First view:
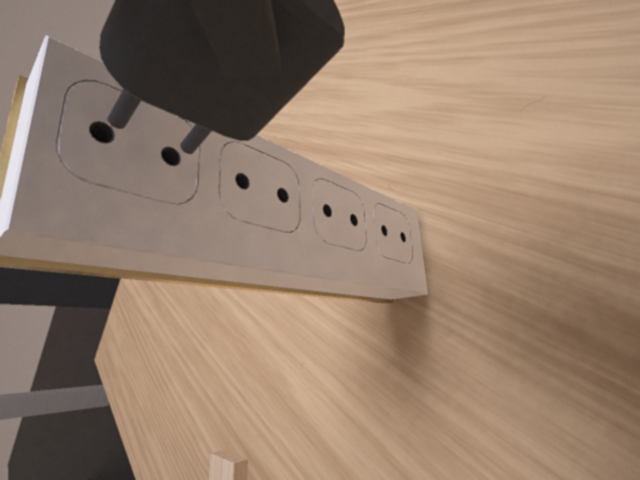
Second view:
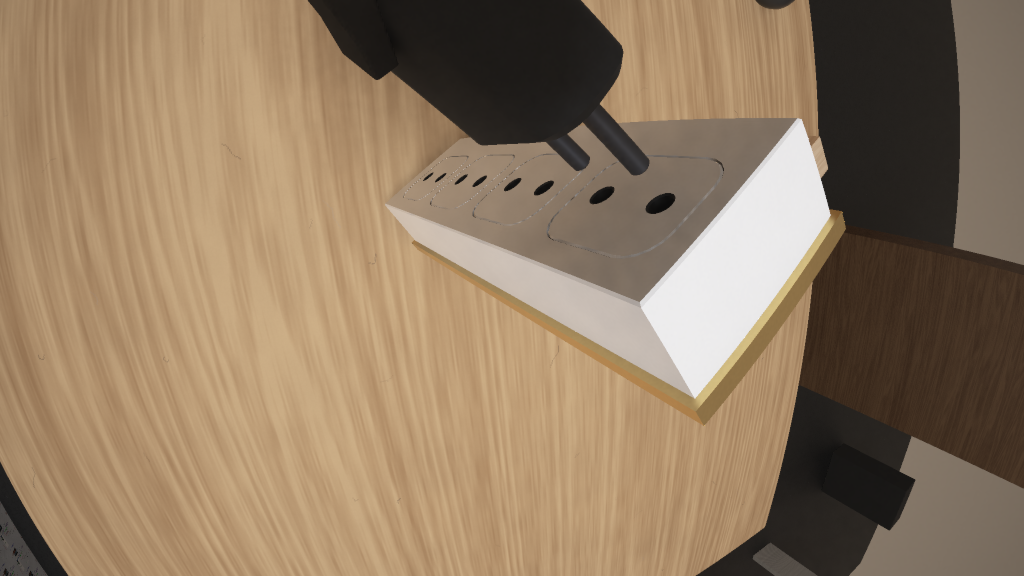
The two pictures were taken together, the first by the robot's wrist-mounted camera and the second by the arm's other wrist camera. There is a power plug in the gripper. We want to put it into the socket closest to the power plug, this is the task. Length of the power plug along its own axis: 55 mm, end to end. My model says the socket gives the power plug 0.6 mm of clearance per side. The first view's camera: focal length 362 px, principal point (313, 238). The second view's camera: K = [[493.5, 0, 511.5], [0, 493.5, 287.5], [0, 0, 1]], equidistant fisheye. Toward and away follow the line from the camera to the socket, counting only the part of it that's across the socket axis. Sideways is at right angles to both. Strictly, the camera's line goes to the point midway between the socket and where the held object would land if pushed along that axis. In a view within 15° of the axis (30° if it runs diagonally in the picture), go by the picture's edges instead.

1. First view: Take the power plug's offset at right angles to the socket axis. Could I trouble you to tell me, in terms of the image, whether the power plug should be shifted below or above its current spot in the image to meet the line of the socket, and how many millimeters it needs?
Above, 1.0 mm
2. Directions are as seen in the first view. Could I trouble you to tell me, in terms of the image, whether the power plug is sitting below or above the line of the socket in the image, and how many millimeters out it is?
Below, 1.0 mm
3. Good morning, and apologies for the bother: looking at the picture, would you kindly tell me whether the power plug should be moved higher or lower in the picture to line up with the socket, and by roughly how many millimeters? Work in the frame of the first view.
Higher, by 1.0 mm
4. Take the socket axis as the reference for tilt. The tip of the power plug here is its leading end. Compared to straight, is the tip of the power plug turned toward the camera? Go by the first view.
Yes
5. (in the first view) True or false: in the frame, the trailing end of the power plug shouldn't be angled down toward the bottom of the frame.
False
